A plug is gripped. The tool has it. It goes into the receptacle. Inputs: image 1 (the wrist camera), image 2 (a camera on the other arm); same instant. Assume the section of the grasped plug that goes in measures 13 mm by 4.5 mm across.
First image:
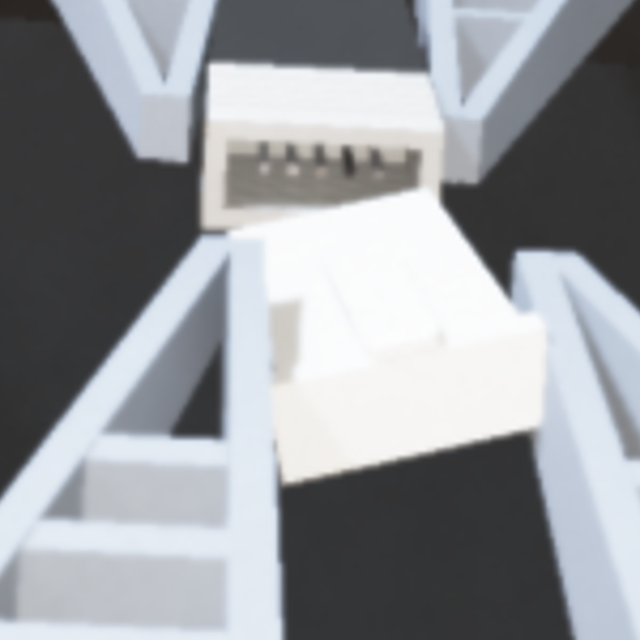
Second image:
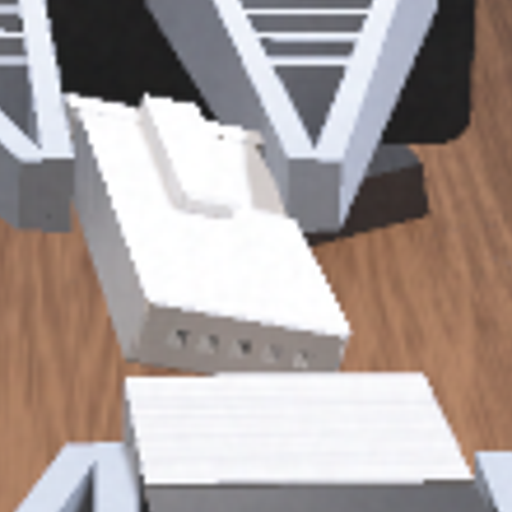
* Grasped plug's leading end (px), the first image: [333, 243]
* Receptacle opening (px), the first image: [322, 179]
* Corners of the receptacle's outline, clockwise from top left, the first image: [226, 138], [422, 148], [417, 219], [222, 209]
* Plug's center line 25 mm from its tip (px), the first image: [402, 379]
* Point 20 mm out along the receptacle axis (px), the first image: [336, 296]
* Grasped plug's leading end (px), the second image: [240, 349]
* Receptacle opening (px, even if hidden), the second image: [271, 442]
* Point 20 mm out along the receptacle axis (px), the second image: [227, 300]
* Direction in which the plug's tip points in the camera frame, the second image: [0.17, 0.31, -0.94]
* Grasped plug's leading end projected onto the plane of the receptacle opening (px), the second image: [268, 439]
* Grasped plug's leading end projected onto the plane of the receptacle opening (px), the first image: [325, 176]

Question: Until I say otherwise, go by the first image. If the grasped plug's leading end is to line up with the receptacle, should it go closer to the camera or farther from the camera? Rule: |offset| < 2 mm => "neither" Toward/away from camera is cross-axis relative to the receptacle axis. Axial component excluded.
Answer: neither

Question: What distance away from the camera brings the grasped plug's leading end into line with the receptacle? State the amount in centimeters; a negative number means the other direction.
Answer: 0.01

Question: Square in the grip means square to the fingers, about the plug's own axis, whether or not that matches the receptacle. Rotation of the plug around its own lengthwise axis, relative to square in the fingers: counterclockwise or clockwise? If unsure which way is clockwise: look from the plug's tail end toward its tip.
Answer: Counterclockwise

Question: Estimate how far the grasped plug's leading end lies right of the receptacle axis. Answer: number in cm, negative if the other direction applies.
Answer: 0.02

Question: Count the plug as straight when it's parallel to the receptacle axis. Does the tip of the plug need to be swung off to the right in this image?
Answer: Yes.

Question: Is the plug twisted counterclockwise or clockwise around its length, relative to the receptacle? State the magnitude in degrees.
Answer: Counterclockwise, 13.6°

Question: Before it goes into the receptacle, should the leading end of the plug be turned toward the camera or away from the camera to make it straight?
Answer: toward

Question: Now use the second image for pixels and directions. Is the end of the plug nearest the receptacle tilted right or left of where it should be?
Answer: right

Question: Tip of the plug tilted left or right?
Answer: Right
